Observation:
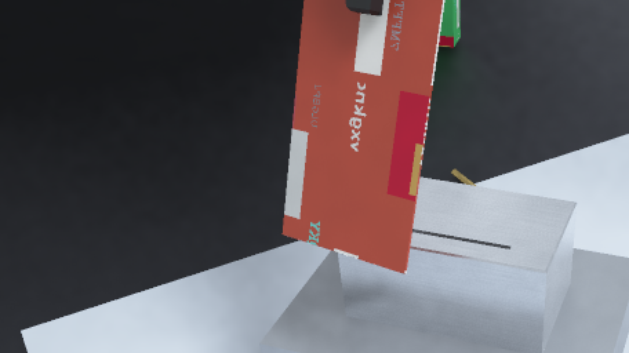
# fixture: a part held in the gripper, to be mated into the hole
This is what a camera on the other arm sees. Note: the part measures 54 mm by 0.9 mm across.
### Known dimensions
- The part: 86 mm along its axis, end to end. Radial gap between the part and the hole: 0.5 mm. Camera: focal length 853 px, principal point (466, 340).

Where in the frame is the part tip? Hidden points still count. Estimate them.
(341, 253)
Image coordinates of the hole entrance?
(437, 234)
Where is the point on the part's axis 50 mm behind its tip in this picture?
(359, 101)
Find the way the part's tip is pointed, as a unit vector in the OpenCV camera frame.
[-0.16, 0.94, 0.31]
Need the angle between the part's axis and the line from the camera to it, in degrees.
77 degrees
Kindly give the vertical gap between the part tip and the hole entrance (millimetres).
7.8 mm
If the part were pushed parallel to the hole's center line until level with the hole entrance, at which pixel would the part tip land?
(344, 272)
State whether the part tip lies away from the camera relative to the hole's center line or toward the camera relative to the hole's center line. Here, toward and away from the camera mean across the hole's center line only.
toward
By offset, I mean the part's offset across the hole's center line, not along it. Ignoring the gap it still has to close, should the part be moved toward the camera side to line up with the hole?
No
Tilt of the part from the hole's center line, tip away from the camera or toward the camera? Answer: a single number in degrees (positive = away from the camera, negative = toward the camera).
-22
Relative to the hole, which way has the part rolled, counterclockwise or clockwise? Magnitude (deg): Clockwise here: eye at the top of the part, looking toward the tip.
clockwise, 16 degrees
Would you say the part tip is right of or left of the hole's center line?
left
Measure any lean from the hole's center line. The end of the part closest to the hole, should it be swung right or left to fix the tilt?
It should be swung right.
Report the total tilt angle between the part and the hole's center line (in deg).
25 degrees
